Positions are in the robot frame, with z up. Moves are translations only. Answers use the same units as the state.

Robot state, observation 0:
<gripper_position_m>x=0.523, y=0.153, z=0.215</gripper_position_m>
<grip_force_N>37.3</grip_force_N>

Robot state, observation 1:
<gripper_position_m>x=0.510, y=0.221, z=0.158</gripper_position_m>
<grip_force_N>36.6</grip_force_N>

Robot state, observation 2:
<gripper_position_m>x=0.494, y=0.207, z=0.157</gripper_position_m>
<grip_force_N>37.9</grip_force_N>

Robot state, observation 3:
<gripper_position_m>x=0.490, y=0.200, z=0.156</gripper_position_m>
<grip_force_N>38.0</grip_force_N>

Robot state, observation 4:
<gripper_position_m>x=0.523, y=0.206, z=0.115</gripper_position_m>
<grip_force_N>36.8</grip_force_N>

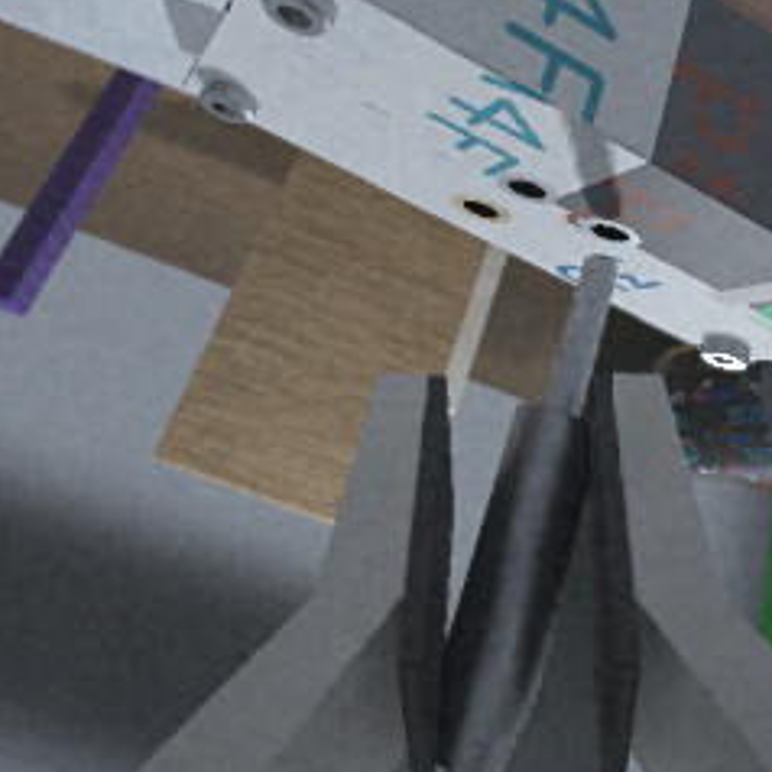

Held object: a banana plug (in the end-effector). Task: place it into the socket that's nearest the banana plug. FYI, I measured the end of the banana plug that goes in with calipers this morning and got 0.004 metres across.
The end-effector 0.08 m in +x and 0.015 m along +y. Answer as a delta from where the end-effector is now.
x=0.080, y=0.015, z=0.000
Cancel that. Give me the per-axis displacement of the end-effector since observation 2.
x=0.029, y=-0.001, z=-0.042
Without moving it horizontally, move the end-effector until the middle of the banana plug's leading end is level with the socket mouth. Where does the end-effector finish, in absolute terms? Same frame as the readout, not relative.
x=0.523, y=0.206, z=0.112
